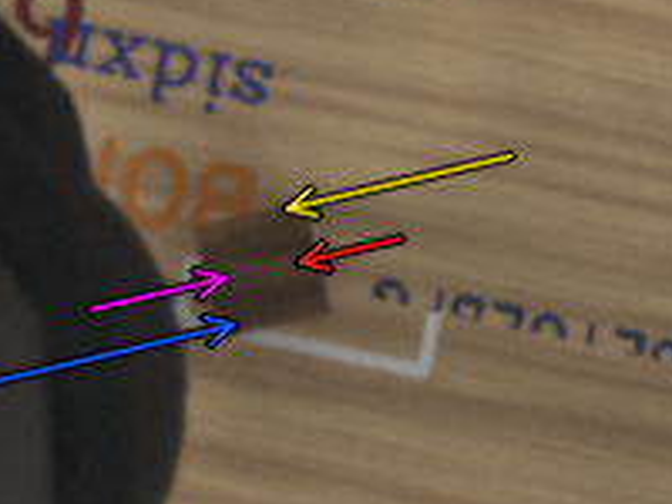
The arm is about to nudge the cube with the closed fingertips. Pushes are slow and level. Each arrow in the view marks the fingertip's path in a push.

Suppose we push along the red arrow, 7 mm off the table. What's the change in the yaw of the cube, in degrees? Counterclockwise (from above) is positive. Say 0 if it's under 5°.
0
